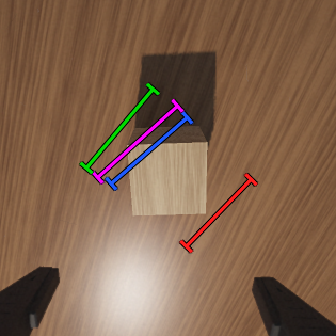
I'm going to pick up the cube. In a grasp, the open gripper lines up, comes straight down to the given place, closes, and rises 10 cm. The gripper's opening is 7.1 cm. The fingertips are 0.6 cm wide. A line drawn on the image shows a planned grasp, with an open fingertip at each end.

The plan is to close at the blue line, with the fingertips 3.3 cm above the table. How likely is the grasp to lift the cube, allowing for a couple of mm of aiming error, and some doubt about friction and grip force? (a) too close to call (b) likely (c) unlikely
c
